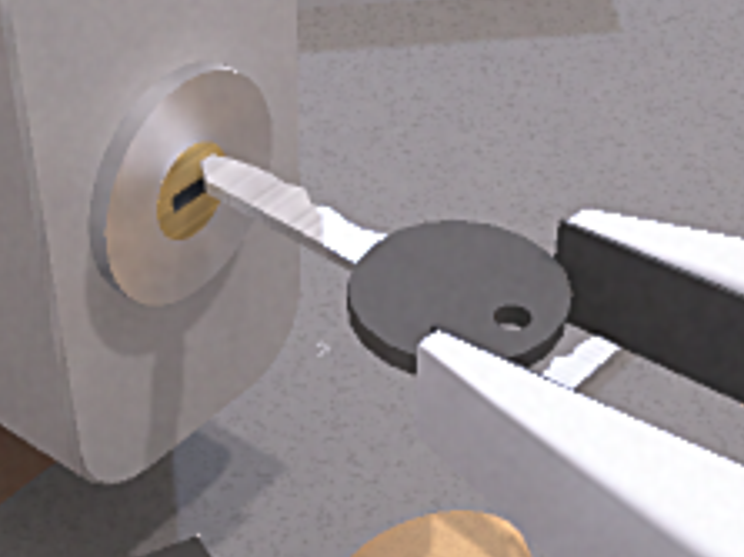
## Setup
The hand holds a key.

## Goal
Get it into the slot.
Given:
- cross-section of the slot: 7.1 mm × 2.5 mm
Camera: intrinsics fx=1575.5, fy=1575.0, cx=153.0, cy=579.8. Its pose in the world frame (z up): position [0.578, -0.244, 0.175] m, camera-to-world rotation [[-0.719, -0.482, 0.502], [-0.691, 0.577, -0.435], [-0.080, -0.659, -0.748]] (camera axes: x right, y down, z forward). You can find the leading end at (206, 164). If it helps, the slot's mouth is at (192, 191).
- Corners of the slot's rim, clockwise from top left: (171, 196), (211, 168), (212, 186), (173, 214)
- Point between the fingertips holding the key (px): (493, 318)
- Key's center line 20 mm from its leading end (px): (334, 233)
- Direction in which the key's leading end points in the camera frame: [-0.71, -0.52, 0.48]
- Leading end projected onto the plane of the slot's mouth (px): (205, 164)
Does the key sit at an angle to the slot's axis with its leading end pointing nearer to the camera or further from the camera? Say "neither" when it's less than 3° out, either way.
neither
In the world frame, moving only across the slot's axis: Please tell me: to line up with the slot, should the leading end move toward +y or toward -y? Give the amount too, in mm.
2.5 mm +y
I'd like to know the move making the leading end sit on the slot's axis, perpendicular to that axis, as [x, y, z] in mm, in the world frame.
[0.0, 2.5, -2.5]
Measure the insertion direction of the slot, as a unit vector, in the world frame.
[1.00, 0.00, 0.00]
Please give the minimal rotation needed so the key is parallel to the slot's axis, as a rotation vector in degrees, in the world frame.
[0, 2, 1]
